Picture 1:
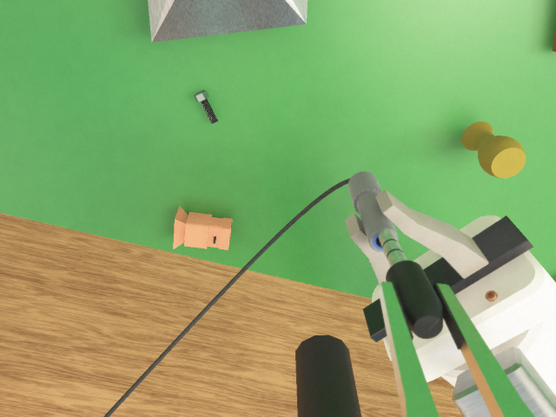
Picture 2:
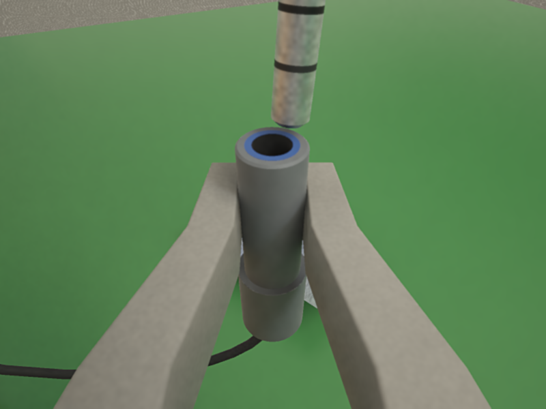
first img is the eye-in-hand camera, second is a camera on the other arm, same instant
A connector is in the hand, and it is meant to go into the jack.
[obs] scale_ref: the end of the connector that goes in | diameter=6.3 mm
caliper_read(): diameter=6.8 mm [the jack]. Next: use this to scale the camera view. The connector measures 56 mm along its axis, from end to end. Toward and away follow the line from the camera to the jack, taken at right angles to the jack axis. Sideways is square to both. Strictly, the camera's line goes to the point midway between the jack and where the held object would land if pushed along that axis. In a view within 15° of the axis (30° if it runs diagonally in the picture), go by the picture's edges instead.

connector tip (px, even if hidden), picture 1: (385, 235)
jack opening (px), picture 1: (383, 240)
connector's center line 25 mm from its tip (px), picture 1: (401, 268)
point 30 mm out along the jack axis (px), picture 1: (402, 290)
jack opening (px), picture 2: (272, 144)
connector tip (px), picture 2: (289, 122)
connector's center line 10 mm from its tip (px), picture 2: (295, 59)
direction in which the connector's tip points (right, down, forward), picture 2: [-0.06, 0.80, 0.59]
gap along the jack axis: 2 mm
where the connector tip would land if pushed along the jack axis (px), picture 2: (289, 134)
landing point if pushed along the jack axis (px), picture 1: (384, 232)
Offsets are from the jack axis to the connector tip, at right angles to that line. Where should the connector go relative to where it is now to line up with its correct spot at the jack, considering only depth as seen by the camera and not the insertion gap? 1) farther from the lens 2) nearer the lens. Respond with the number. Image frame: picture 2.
2
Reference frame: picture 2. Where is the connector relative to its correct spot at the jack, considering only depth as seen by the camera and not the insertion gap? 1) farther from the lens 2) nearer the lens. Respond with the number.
1
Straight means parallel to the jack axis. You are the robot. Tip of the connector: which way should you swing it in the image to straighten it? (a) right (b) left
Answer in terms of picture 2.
a
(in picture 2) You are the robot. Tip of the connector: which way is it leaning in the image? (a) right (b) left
b
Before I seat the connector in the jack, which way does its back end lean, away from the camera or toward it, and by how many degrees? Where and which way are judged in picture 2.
Away from the camera, by 5.8 degrees.
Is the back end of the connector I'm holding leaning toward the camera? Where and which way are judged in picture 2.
No.
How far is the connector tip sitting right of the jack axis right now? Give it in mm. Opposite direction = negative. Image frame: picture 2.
3
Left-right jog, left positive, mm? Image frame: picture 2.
3 mm
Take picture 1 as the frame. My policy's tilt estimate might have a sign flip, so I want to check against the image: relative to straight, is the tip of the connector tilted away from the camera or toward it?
The tip is tilted away from the camera.
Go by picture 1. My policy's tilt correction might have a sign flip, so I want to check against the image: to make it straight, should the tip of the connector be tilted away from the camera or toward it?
The tip should be tilted toward the camera.
